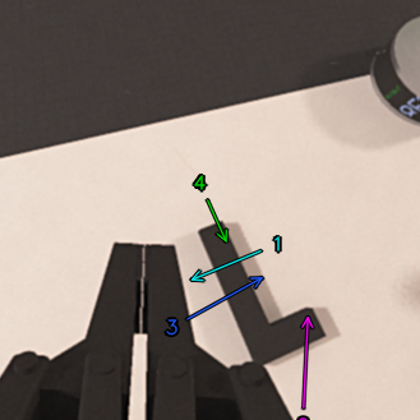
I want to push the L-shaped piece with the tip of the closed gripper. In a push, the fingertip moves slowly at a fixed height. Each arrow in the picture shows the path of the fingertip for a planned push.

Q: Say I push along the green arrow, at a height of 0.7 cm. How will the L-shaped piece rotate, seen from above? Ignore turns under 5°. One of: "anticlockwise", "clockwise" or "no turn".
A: no turn
